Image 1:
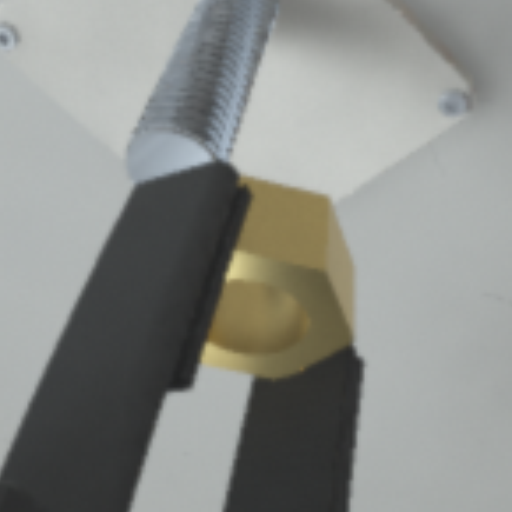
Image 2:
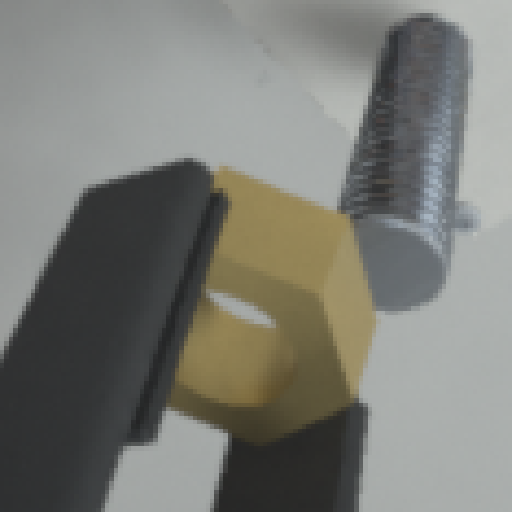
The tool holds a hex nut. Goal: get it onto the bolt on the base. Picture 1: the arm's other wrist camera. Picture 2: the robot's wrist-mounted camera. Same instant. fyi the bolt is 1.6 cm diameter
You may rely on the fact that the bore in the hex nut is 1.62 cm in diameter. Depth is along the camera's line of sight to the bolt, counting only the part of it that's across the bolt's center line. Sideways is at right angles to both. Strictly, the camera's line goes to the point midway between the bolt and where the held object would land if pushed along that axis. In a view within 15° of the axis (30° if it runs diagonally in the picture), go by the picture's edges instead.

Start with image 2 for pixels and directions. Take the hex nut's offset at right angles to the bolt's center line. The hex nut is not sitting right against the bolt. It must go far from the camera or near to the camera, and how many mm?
Far from the camera, by 2.0 mm.
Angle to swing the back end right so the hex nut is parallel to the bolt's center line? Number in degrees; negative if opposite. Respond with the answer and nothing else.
4
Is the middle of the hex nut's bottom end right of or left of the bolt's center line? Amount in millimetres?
Left, 14.5 mm
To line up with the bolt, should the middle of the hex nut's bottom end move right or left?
Right
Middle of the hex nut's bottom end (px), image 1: (255, 243)
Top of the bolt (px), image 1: (172, 171)
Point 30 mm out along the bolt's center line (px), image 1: (116, 326)
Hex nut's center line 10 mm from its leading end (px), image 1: (248, 298)
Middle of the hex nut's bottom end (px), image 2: (258, 272)
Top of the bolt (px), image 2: (385, 269)
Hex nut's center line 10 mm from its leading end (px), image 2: (231, 328)
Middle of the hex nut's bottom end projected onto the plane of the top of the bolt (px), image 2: (274, 225)
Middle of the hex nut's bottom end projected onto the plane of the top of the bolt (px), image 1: (264, 203)
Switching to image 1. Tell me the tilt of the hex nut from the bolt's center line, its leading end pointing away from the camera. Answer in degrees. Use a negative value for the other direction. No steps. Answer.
-1
